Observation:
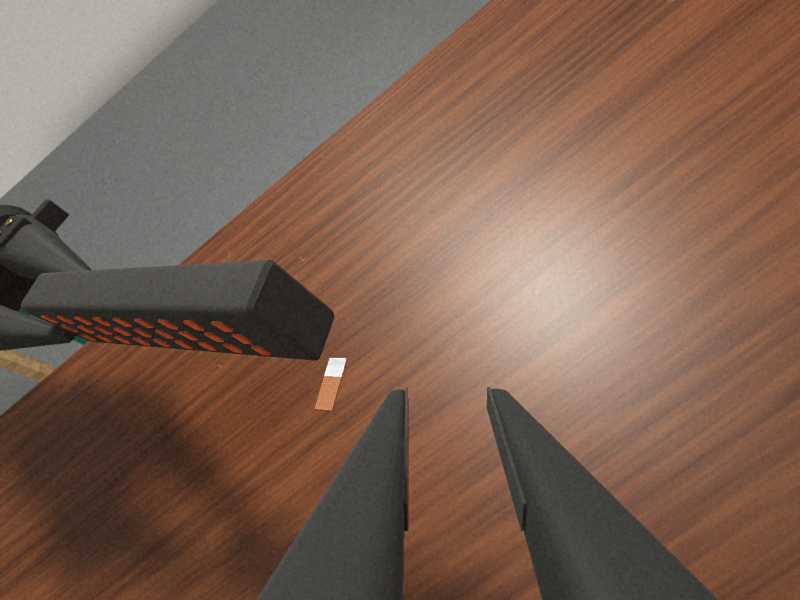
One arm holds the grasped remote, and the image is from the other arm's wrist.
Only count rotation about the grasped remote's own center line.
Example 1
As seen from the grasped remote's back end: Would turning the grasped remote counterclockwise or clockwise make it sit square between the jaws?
counterclockwise

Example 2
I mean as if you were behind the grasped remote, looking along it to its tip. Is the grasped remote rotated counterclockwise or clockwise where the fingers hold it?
clockwise

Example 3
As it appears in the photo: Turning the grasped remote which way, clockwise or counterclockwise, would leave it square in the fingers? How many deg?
clockwise, 4.5 degrees
